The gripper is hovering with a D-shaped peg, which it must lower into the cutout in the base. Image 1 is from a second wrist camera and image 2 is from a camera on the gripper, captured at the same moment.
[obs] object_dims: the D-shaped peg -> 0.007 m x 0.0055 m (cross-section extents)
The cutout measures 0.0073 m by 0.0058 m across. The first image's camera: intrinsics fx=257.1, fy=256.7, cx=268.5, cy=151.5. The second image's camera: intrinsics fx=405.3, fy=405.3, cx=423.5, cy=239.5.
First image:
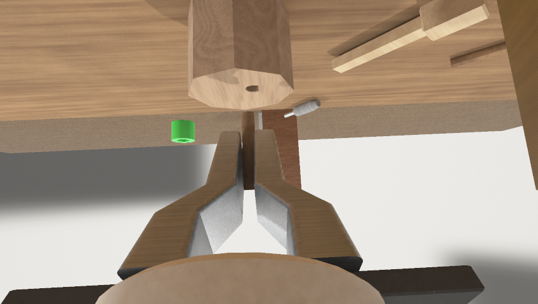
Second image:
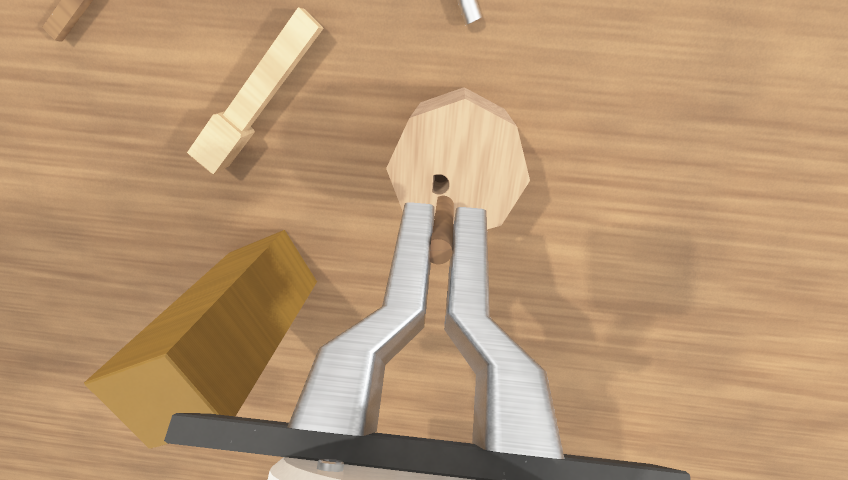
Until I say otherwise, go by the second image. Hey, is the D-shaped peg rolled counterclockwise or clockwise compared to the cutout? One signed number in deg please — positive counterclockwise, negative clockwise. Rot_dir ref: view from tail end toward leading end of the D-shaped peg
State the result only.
0

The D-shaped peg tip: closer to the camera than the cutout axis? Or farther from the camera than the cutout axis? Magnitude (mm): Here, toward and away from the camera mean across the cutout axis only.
3 mm farther

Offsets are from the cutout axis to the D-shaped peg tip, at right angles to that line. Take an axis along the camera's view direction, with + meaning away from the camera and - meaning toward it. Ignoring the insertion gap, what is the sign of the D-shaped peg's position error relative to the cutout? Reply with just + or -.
+

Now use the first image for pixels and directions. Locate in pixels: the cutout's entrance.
[253, 88]

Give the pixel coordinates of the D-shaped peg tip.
[249, 114]

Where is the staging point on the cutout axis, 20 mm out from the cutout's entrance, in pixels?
[255, 132]

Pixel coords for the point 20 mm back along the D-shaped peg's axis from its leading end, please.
[251, 160]

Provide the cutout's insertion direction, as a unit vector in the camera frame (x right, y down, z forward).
[-0.05, -0.99, 0.15]

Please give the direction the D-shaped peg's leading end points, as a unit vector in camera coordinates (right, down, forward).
[-0.05, -0.99, 0.15]

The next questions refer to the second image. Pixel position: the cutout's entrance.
[438, 184]

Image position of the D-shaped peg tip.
[443, 206]

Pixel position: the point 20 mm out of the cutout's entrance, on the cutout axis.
[435, 205]

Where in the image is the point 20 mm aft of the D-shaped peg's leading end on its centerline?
[440, 231]

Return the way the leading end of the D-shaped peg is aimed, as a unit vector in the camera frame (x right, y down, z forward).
[0.08, -0.43, 0.90]

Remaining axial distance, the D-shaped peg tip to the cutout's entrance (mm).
12 mm

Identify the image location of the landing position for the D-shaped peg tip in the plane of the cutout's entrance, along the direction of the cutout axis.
[444, 193]

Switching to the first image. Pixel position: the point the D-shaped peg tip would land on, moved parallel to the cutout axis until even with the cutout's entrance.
[248, 86]
